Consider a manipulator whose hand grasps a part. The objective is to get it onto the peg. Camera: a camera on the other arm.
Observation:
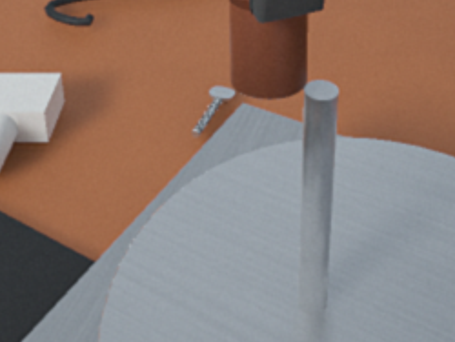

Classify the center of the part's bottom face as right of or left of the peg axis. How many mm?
9.4 mm left

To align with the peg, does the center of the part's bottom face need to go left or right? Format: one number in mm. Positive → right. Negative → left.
9.4

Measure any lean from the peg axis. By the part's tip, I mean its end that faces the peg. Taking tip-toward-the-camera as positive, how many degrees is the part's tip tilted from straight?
6 degrees

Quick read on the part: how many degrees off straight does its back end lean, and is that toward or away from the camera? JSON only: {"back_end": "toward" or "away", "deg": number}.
{"back_end": "away", "deg": 6}

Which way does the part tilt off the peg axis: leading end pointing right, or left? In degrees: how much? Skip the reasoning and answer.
1° right

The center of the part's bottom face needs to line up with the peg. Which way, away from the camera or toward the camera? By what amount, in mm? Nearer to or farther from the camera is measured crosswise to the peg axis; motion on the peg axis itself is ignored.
0.2 mm toward

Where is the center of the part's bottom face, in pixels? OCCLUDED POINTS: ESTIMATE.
(268,81)

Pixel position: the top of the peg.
(321,89)

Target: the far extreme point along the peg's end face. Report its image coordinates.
(321,80)

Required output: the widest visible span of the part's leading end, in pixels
76

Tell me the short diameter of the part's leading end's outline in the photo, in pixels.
37

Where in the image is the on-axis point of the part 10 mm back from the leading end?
(268,29)

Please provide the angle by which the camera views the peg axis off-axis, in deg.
56

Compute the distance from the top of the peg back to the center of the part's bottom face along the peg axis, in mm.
1.2

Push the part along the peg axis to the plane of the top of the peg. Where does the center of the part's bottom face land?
(268,86)
